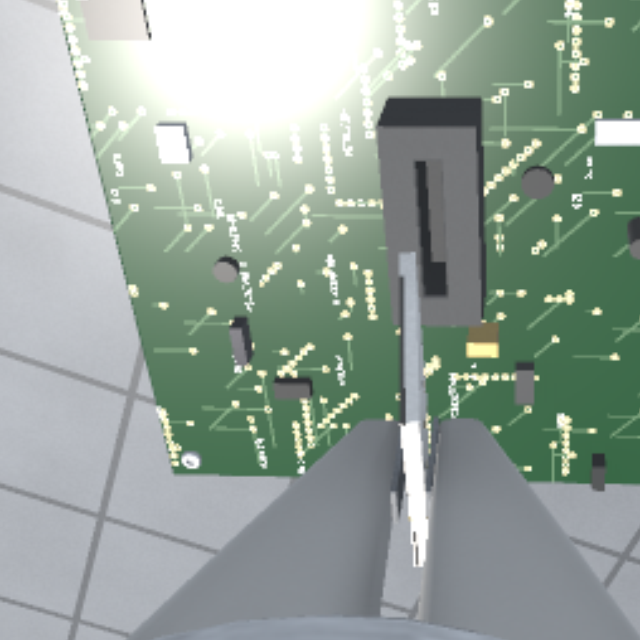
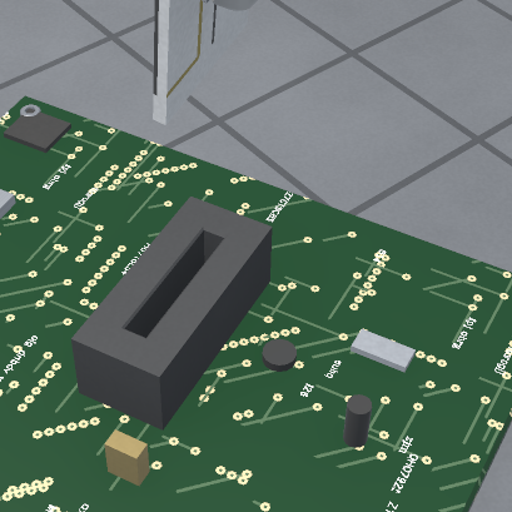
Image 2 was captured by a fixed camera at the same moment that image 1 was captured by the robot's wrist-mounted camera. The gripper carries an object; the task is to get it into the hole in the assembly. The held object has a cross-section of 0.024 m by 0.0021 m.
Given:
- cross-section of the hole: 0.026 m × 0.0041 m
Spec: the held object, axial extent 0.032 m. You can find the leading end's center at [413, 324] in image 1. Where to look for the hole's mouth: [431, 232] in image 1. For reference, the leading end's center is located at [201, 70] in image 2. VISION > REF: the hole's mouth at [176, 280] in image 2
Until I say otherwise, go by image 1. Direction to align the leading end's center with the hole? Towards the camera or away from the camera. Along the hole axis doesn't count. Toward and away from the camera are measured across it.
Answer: away
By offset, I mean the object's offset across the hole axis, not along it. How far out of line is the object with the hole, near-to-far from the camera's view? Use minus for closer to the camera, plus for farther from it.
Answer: -6.6 mm
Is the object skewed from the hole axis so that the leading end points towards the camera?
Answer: yes
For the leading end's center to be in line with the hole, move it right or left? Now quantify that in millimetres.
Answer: left, 0.4 mm
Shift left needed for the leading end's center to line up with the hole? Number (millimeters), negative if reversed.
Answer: 0.4
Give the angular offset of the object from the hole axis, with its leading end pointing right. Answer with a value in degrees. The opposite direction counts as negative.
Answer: -9
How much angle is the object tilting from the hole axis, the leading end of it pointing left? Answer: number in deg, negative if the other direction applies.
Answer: 9
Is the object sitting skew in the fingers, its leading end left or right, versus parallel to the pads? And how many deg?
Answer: left, 5°
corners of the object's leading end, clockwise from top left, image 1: [399, 252], [415, 251], [426, 388], [411, 389]
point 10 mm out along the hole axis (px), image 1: [425, 260]
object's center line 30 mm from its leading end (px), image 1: [416, 487]
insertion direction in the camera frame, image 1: [0.04, -0.55, 0.84]
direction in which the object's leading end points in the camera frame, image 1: [-0.09, -0.63, 0.77]
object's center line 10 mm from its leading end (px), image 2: [204, 19]
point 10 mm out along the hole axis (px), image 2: [174, 237]
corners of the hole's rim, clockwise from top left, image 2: [203, 228], [224, 236], [146, 336], [124, 327]
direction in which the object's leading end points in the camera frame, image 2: [-0.08, 0.55, 0.83]
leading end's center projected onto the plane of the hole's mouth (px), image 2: [205, 260]
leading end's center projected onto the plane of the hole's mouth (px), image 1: [442, 199]
